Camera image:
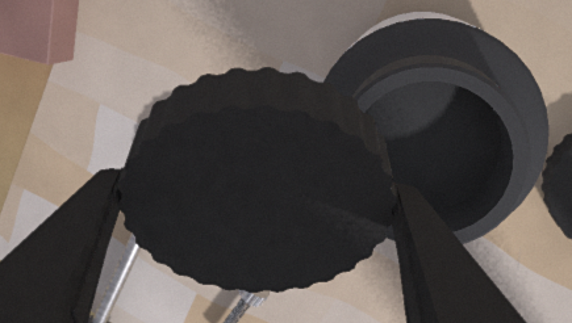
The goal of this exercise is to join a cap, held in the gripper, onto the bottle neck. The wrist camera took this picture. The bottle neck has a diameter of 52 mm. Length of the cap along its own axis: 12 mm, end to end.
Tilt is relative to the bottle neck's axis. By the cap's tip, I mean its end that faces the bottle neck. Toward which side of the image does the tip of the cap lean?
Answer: Left

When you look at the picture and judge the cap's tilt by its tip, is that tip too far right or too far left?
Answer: The tip is too far left.

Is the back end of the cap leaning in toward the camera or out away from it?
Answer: away

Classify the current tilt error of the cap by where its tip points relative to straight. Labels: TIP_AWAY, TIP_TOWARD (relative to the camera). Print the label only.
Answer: TIP_TOWARD

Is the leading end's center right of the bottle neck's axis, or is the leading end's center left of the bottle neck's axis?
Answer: left

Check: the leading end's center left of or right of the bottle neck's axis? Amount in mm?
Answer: left, 38 mm

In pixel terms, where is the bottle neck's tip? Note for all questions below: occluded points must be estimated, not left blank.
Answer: (429,160)

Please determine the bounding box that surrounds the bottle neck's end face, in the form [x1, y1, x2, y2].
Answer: [336, 68, 527, 246]

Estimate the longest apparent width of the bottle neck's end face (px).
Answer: 192 px

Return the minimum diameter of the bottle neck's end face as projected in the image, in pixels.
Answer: 179 px

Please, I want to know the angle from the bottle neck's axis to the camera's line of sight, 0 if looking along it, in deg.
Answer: 17.2°

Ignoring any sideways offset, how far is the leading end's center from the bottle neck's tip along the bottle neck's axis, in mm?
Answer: 29 mm

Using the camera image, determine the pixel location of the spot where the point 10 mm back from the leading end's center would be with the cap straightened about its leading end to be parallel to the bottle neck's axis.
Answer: (249,187)
